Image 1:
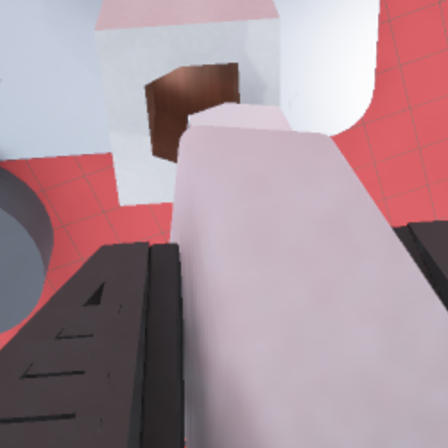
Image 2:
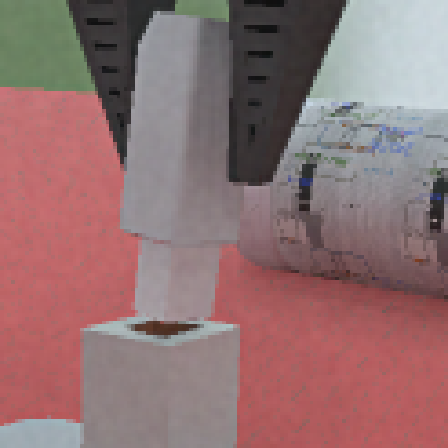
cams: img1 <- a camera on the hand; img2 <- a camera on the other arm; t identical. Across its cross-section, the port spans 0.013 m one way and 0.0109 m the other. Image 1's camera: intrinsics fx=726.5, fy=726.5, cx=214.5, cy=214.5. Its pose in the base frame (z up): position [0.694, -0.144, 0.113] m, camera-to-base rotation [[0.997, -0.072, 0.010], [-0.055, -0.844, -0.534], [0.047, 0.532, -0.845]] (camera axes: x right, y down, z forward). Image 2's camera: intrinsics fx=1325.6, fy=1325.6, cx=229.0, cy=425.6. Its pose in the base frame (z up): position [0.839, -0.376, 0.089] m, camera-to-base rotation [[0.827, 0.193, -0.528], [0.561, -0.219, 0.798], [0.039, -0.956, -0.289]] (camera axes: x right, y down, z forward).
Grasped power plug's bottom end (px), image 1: (228,152)
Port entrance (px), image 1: (194,118)
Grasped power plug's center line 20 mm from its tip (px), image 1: (257,240)
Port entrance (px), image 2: (162,327)
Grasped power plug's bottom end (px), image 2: (168,314)
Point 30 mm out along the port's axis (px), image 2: (166,166)
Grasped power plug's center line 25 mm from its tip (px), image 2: (185,178)
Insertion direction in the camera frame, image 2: [-0.04, 0.96, 0.29]
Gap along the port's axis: 3.6 mm
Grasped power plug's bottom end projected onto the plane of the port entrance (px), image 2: (168,333)
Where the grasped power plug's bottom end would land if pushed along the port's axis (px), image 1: (226,139)
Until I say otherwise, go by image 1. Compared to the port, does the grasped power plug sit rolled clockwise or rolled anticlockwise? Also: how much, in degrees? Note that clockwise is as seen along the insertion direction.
10 deg clockwise
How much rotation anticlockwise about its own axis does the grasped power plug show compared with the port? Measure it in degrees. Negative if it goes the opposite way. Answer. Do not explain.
-10
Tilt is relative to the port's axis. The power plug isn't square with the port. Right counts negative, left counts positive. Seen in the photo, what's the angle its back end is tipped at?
-4°
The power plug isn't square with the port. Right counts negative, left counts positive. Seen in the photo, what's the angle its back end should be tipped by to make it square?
4°
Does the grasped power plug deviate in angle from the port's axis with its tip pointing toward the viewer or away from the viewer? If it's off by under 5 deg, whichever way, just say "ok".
ok
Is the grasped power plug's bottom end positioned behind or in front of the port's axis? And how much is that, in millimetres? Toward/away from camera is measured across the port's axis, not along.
3.1 mm behind
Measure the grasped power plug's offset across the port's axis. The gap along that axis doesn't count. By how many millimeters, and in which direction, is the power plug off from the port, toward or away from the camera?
3.1 mm away from the camera
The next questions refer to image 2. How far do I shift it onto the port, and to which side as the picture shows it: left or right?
1.1 mm to the left
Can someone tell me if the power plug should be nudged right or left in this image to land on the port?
It should be nudged left.
